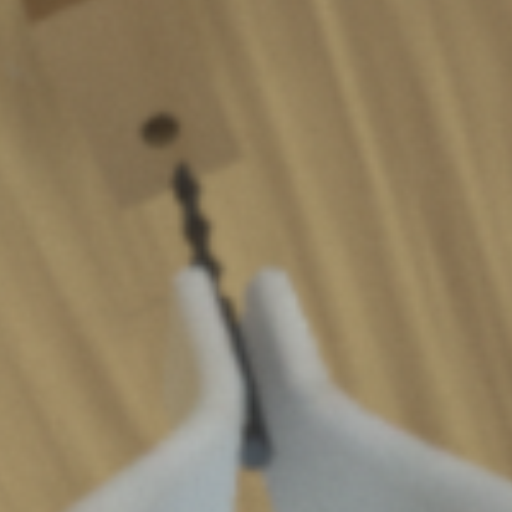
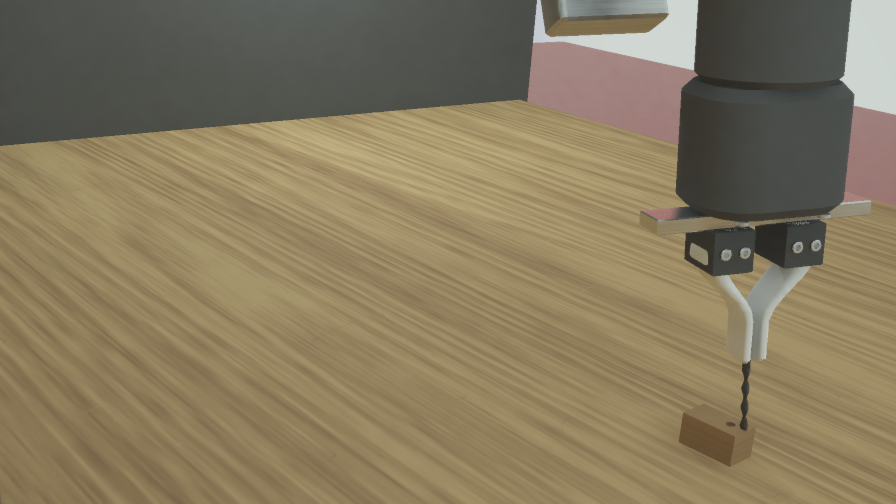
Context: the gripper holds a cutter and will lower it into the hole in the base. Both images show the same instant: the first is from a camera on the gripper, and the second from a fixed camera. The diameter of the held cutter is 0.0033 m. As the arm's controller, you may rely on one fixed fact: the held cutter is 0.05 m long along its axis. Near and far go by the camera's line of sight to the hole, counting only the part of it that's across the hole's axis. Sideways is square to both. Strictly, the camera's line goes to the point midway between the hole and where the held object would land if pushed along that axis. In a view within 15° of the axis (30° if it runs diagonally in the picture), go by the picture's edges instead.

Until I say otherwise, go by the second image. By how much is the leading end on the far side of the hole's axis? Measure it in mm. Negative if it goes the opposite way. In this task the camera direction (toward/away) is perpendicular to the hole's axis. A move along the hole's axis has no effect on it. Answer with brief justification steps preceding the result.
The second image: leading end at [743, 429], hole at [730, 424]
The first image: leading end at [184, 172], hole at [160, 131]
Let g be the gap along the axis, d the offset away from the second image's camera, and s the offset to the right in the second image
s ≈ 5.5 mm
In the second image it looks -0.9 mm out along the axis: 0.91 g + 0.43 d = -0.9
In the first image it looks 0.6 mm across the axis (right is positive): 0.86 d + 0.52 s = 0.6
Solving: g = 0.3 mm, d = -2.6 mm
Answer: -2.6

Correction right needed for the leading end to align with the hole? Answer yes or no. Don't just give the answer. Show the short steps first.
Leading end at [743, 429], hole at [730, 424]
Gap along the axis ≈ 0.2 mm
Pushed straight in, it lands at [743, 429]
Its miss has a component of 13.9 px right
Scale that way ≈ 2.53 px/mm
Offset = 13.9 / 2.53 = 5.5 mm
Answer: no

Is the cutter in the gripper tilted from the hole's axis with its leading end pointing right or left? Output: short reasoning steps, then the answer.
Leading end at [743, 429]
20 mm back along its center line: [745, 384]
If it were straight, that would be at [751, 384]
The difference has a component of 5.9 px left
At about 2.58 px/mm, that's 5.9 / 2.58 = 2.3 mm
Its tail end leans asin(2.3 / 20) = 7° that way, so its leading end points right
Answer: right

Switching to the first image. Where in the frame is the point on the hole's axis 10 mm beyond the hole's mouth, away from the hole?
[180, 177]

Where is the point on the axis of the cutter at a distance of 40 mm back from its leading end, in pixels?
[237, 388]

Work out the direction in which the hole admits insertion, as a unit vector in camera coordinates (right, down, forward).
[-0.07, -0.47, 0.88]

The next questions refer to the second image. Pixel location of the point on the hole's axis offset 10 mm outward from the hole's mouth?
[734, 402]

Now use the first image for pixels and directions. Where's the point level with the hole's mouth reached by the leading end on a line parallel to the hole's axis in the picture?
[183, 171]

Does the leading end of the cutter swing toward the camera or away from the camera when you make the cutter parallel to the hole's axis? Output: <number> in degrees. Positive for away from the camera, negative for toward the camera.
-5

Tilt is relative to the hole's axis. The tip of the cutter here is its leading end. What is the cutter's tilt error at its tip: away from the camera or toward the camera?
The tip is off by 5° away from the camera.
